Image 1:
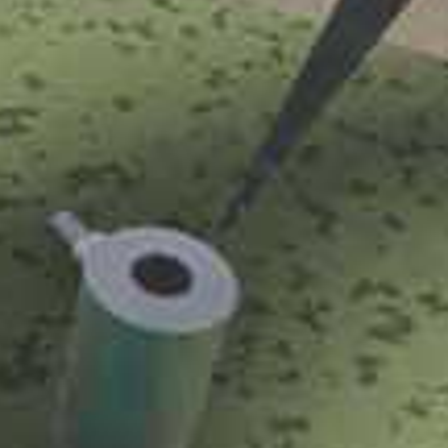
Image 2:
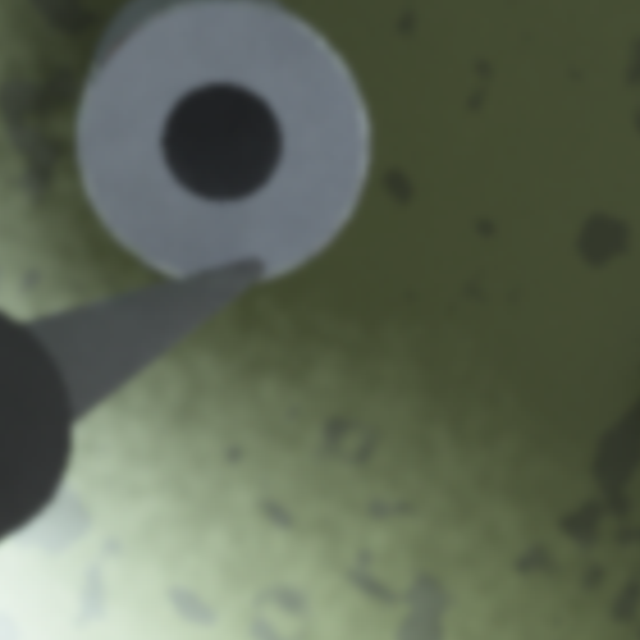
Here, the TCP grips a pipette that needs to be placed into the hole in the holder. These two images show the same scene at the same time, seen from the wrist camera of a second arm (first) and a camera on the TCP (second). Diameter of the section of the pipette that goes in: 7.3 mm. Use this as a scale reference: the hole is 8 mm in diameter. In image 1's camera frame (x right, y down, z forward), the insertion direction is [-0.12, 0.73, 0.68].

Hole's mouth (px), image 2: [221, 142]
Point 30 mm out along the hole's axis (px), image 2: [235, 184]
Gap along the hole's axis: 4.6 mm
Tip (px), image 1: [221, 230]
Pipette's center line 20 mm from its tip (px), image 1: [287, 129]
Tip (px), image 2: [254, 268]
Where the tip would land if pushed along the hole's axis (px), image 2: [251, 259]
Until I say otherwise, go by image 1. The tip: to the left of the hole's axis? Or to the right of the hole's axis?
Right
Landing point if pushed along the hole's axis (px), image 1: [213, 258]
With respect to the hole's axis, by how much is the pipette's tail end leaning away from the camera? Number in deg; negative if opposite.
-14
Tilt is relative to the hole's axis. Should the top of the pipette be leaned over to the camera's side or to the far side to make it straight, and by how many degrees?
To the far side, 14 degrees.
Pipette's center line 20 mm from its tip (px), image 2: [164, 313]
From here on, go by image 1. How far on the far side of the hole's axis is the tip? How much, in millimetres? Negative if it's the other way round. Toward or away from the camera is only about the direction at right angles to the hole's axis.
+5.8
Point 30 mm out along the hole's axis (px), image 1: [216, 63]
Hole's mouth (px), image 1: [161, 275]
